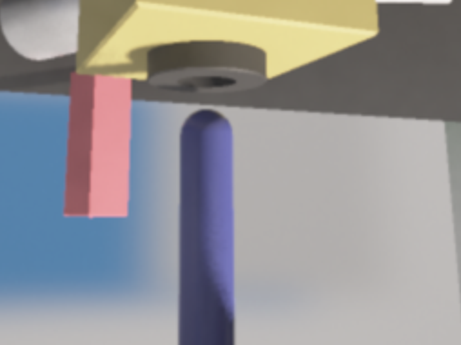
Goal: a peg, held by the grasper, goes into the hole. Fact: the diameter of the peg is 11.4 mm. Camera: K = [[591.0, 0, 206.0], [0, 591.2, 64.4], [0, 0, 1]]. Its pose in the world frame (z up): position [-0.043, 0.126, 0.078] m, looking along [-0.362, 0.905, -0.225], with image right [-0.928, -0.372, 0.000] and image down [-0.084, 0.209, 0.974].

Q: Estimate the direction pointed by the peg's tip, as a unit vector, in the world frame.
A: [0.00, 0.00, -1.00]

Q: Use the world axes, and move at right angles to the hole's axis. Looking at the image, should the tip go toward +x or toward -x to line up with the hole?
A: +x

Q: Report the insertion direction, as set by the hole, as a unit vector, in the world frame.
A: [0.00, 0.00, -1.00]

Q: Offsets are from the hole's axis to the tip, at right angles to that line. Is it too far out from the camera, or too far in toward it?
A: Too far out from the camera, 6.0 mm.

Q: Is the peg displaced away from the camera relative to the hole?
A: Yes

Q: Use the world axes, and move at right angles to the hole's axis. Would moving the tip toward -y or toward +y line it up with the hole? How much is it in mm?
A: -y, 5.6 mm

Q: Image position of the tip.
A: [206, 109]

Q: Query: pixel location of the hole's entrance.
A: [206, 82]

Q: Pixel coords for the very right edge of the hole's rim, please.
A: [236, 82]

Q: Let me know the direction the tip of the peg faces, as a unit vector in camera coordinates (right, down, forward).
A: [0.00, -0.97, 0.23]

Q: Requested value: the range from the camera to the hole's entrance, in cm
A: 12.4 cm

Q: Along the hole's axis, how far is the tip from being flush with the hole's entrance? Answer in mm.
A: 4.8 mm

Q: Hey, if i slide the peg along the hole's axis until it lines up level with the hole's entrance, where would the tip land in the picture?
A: [206, 87]

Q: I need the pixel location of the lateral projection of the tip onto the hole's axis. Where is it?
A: [206, 105]
